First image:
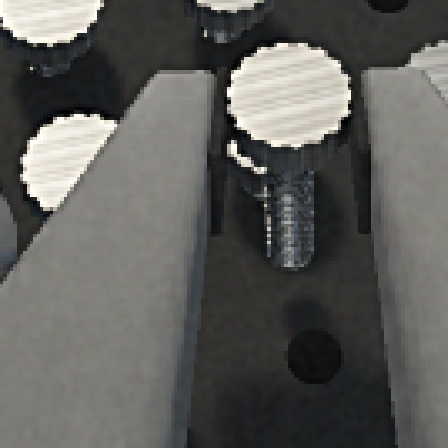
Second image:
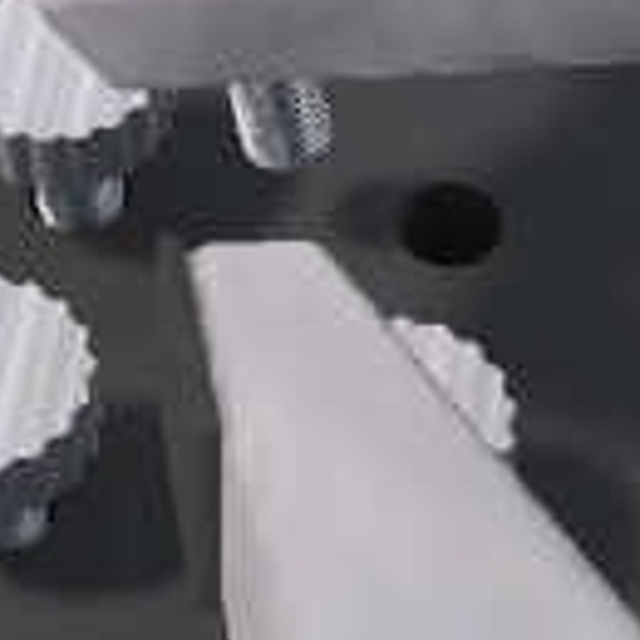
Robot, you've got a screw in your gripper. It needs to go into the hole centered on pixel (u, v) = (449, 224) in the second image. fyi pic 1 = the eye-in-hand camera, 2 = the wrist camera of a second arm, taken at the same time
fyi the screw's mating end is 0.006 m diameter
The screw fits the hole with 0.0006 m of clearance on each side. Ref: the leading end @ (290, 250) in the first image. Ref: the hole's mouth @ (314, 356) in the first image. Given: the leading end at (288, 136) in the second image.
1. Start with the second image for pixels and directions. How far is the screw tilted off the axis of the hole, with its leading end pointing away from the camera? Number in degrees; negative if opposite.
2
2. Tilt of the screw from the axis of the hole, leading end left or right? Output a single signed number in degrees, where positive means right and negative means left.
6
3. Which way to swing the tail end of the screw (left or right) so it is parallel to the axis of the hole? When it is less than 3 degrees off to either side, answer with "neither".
Right
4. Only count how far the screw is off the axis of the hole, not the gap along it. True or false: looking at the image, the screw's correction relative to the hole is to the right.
True
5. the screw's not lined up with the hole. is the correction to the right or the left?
to the right
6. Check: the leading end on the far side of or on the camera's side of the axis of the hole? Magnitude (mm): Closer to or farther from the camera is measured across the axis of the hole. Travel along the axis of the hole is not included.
Far side, 0.8 mm
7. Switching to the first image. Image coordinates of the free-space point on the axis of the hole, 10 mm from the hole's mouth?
(321, 320)
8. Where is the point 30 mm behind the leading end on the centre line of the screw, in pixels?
(289, 105)
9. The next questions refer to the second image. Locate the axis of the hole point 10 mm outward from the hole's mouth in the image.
(443, 123)
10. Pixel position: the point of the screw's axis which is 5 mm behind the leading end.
(275, 87)
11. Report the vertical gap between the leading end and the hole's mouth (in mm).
8.7 mm
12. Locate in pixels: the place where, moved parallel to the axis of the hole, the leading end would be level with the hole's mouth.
(296, 224)
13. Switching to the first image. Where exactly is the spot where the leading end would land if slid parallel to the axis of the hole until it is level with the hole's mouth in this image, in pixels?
(285, 282)
